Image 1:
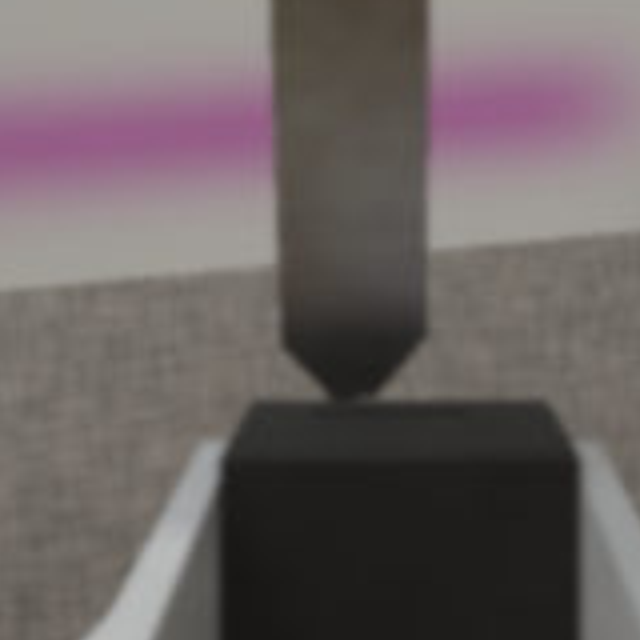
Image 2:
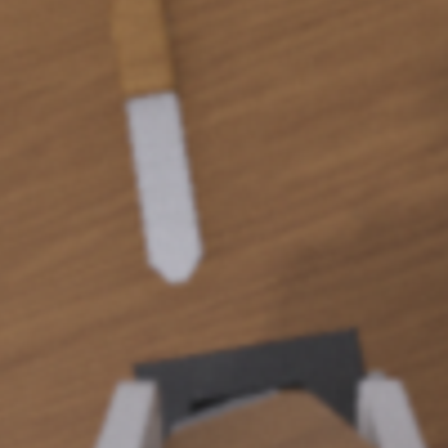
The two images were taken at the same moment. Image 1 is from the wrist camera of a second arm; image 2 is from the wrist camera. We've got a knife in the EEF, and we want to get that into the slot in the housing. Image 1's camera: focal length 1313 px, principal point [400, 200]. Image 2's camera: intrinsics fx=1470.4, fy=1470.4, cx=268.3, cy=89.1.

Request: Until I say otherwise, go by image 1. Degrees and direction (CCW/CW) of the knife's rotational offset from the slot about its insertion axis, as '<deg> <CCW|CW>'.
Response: 10 CCW

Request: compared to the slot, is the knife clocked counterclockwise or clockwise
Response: counterclockwise

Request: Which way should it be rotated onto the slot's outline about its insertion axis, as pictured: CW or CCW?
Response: CW

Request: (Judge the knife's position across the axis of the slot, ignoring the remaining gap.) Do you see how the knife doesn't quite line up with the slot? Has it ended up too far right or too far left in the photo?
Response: It's ended up too far left.

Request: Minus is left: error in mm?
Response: -4.3 mm

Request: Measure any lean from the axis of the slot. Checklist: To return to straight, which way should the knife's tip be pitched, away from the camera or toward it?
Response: The tip should be pitched 17° toward the camera.
